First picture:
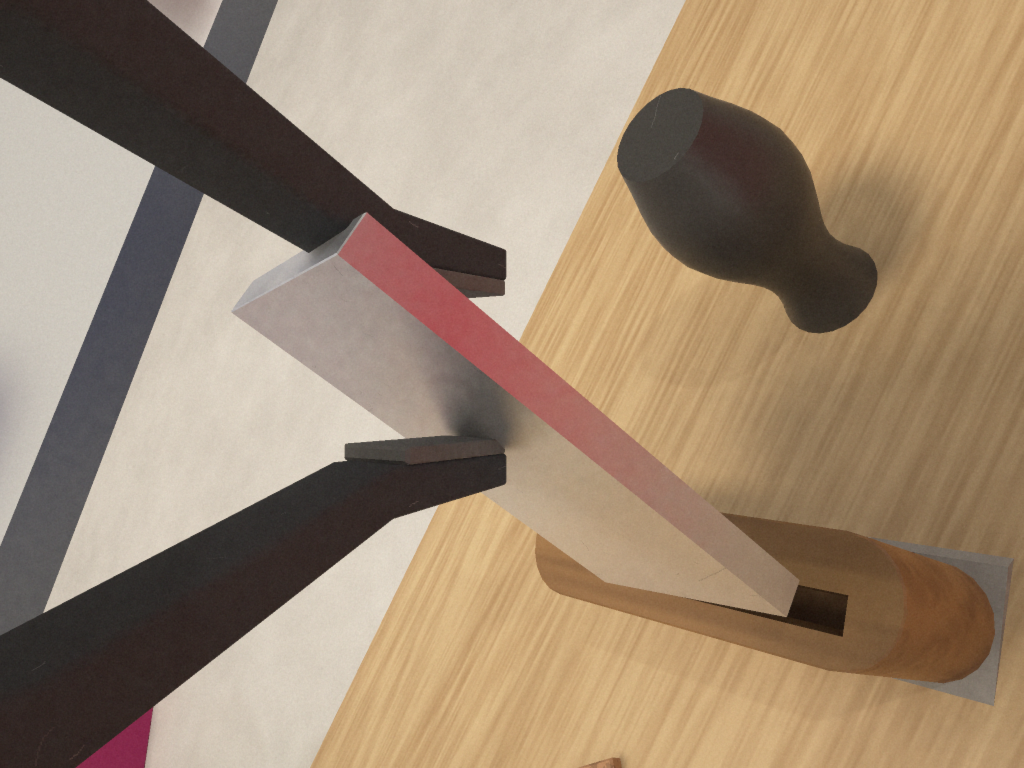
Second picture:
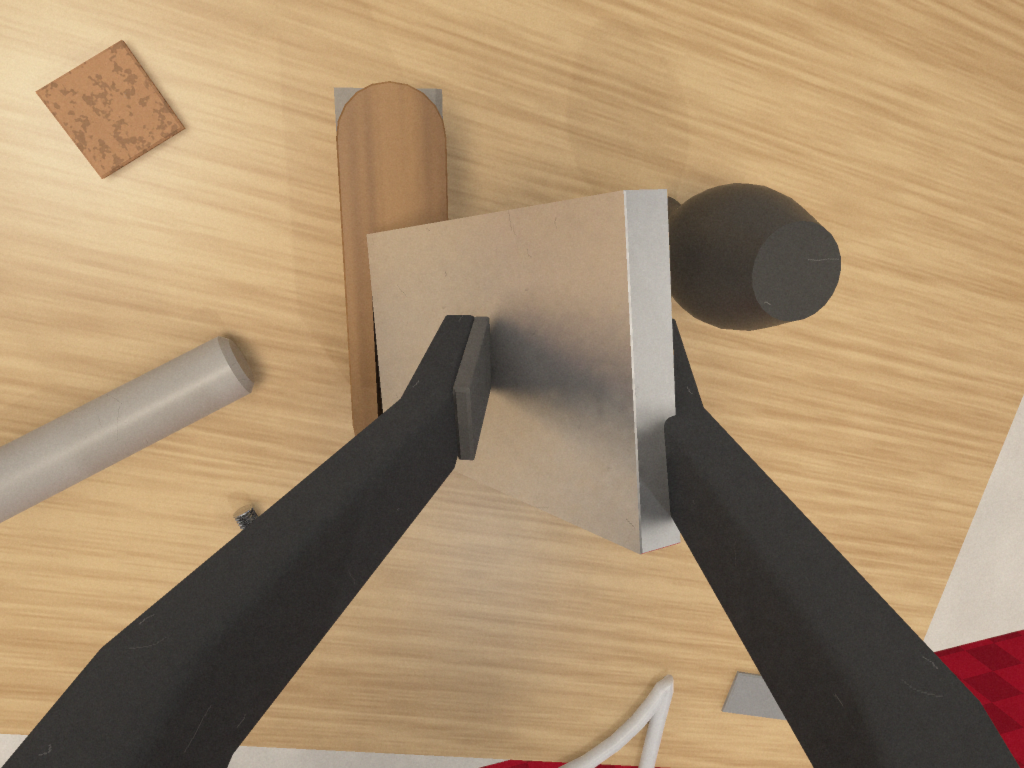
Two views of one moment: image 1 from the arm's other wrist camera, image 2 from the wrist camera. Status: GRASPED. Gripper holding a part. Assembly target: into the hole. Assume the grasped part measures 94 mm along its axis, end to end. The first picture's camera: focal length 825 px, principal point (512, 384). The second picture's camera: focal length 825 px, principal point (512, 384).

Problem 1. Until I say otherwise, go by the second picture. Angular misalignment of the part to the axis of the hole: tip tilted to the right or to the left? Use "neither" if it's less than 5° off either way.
Left

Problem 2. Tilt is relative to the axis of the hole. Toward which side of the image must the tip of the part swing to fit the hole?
Right
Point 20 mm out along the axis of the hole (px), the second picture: (392, 358)
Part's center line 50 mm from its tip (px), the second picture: (493, 352)
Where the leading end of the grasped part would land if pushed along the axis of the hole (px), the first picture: (721, 587)
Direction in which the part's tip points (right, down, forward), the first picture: [0.70, 0.57, 0.42]

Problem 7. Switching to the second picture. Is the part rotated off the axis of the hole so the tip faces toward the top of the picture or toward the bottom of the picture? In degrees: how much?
Down, 8°
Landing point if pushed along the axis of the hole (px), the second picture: (388, 328)
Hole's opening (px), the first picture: (731, 589)
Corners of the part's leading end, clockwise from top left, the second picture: (366, 234), (394, 232), (412, 434), (385, 439)
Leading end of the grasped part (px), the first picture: (692, 581)
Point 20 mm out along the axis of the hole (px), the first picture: (668, 577)
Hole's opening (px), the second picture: (389, 337)
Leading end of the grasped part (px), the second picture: (390, 337)

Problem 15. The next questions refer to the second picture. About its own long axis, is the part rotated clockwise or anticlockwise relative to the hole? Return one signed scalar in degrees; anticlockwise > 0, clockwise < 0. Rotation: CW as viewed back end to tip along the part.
+1
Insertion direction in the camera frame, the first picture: [0.73, 0.27, 0.63]
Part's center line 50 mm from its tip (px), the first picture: (505, 437)

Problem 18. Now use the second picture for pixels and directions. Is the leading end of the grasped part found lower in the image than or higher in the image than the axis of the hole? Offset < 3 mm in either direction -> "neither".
neither

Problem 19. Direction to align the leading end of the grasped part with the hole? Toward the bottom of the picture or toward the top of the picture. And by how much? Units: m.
Down, 0.0023 m

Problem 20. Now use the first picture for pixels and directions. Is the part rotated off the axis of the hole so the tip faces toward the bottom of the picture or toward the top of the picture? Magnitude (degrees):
Down, 20°
